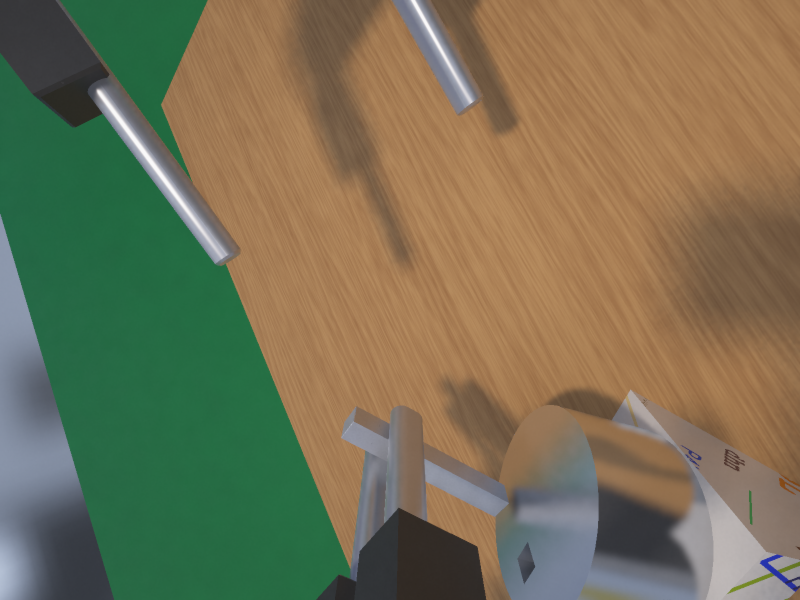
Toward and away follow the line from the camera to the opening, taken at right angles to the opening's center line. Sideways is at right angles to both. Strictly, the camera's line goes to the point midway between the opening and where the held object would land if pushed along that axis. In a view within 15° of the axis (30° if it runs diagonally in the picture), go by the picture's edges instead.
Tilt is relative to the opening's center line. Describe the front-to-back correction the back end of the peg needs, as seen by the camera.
Leaning away from the camera

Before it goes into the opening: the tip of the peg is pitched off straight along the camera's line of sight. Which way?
Away from the lens

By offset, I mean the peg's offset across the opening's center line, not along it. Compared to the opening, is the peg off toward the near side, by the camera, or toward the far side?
Toward the far side, 19.8 mm.

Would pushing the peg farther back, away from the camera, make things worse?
Yes

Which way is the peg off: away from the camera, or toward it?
away

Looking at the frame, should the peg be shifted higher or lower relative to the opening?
Lower

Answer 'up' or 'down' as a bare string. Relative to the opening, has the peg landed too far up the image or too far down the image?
up

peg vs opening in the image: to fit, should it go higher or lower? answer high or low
low

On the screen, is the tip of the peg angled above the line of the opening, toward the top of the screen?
No

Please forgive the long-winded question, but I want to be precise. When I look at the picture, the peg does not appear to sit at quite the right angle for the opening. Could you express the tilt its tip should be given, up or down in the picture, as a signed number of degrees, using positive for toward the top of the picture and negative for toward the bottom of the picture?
+11°
